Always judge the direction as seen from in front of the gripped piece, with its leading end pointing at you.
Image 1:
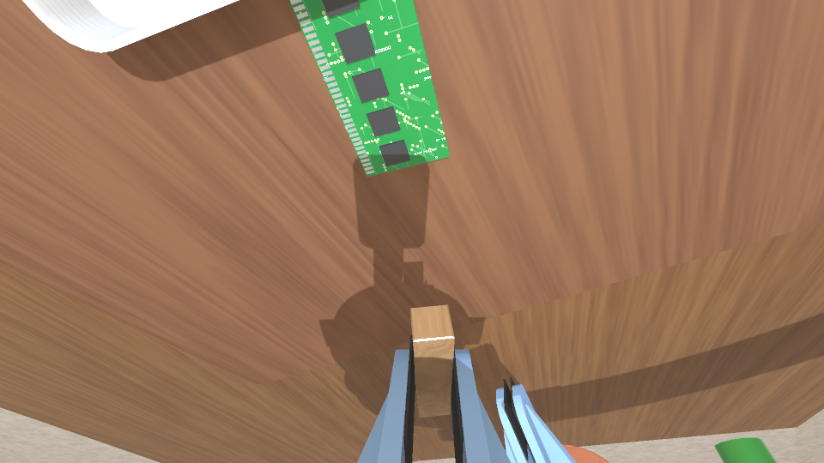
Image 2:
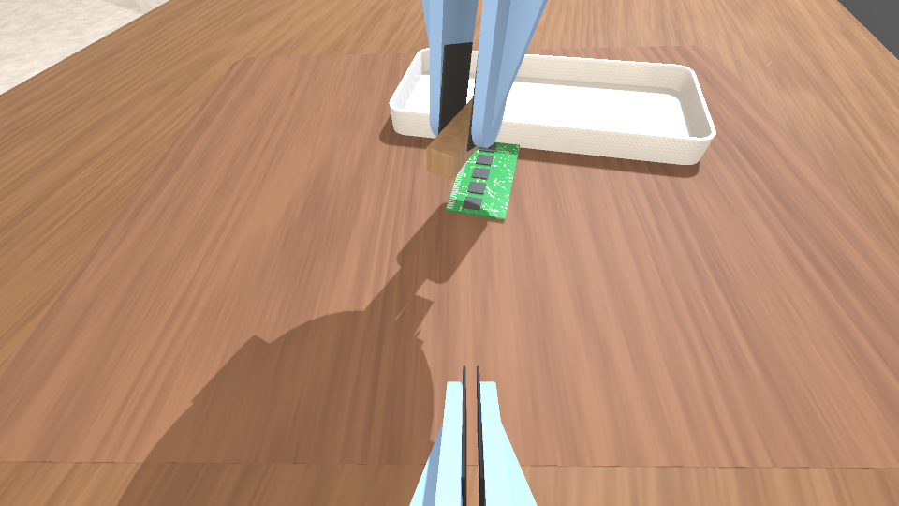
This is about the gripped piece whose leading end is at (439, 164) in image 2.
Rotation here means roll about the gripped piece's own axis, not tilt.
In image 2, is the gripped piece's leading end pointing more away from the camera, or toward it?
Toward

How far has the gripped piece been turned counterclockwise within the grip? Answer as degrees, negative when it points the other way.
-6.3
